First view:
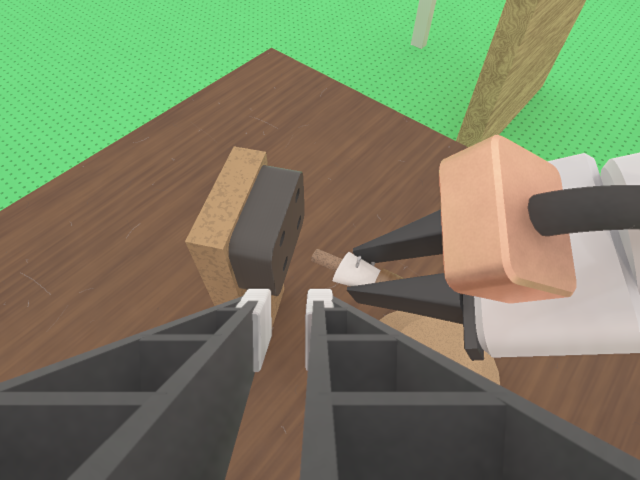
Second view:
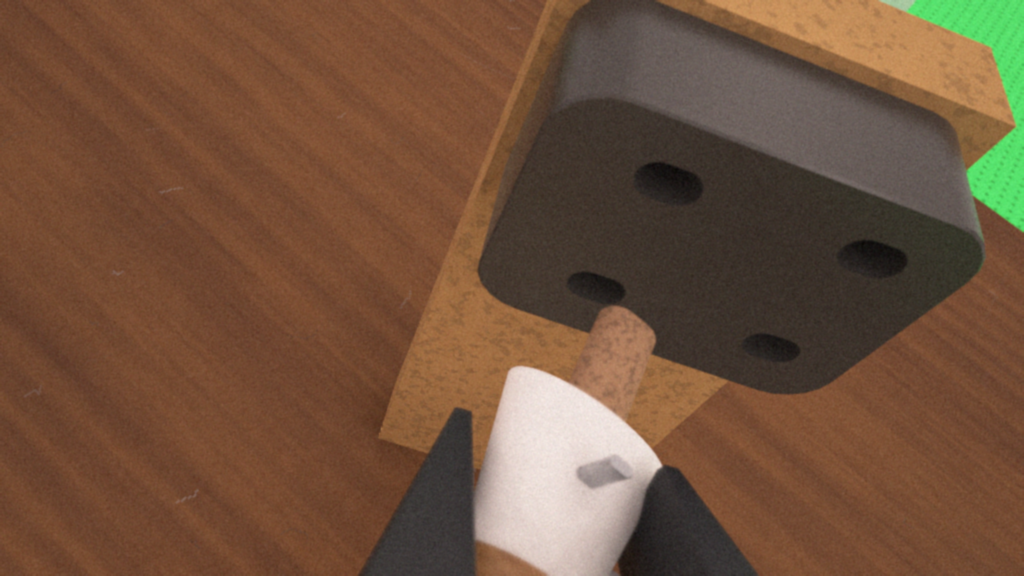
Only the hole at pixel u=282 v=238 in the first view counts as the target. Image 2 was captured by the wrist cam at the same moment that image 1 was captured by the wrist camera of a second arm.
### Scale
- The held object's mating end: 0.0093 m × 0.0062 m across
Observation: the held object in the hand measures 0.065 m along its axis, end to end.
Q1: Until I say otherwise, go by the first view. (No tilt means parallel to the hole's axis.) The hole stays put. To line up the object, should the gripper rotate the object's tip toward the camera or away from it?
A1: Rotate the tip 7° toward the camera.

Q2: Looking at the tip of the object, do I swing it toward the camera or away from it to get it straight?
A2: Toward

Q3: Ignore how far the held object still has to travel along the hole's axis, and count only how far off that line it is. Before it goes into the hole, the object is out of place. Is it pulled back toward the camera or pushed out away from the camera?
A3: Pushed out

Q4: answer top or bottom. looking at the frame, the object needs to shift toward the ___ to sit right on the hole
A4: top

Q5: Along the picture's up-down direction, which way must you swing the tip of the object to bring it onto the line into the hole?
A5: Downward
